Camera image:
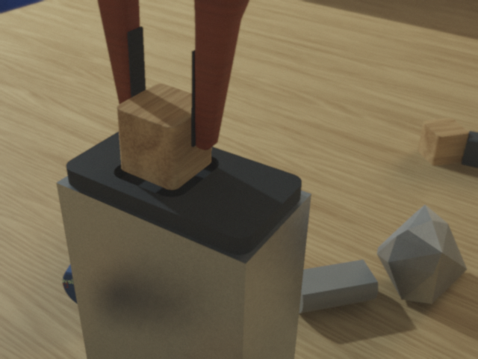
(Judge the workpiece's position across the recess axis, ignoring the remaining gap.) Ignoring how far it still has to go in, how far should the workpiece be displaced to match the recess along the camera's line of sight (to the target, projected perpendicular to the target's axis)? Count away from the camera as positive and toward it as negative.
+1 mm

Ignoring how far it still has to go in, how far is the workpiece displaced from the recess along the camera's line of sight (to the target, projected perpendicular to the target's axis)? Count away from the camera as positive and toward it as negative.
-1 mm

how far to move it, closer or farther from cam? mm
farther, 1 mm
